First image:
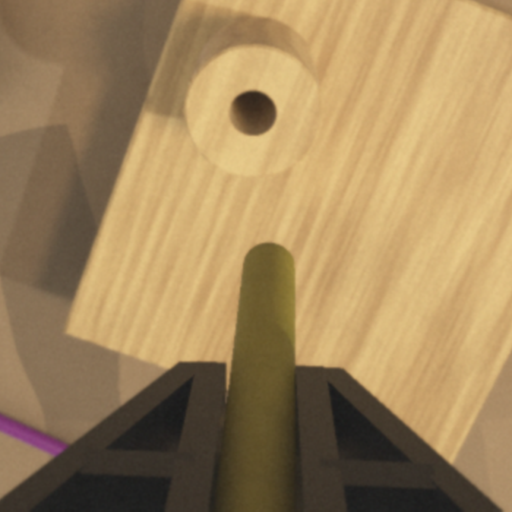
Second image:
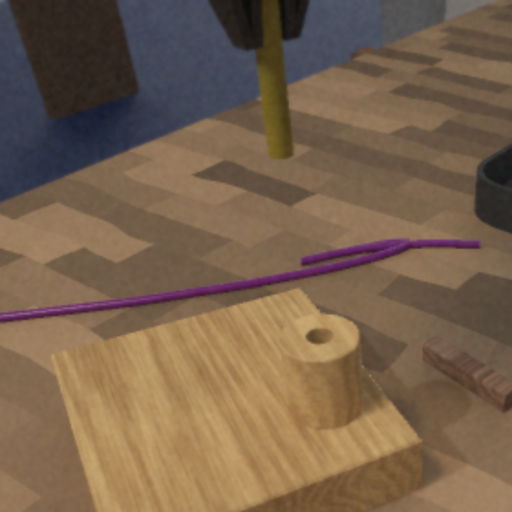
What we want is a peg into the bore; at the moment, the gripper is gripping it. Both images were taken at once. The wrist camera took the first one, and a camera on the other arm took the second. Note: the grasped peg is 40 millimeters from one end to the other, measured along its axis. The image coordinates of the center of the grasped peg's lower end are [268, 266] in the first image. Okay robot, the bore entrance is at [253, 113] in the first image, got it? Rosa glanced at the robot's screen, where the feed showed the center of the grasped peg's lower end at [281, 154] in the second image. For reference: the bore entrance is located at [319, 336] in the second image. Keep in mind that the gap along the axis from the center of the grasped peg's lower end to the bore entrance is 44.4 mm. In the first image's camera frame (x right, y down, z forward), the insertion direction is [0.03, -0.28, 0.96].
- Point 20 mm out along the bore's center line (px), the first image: [248, 159]
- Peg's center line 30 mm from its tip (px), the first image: [257, 469]
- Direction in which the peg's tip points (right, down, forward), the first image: [0.05, -0.28, 0.96]
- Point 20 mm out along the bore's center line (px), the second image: [311, 262]
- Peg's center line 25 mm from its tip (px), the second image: [264, 10]
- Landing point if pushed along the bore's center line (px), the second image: [304, 337]
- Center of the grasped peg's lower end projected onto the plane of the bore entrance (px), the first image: [272, 129]
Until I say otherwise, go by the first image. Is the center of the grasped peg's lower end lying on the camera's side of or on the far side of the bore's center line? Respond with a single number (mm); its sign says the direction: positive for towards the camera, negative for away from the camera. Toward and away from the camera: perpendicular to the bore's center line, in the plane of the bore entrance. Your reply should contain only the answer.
-2
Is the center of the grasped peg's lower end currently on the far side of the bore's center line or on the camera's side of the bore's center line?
Far side
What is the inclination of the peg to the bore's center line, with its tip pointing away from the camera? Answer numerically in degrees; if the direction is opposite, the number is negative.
0.0
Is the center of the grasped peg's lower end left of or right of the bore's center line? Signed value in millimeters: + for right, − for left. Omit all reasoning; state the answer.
+3
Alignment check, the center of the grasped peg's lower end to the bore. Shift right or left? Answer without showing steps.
Left
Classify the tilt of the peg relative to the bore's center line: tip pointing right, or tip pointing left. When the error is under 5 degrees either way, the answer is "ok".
ok
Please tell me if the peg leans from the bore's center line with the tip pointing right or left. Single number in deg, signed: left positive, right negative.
-0.9
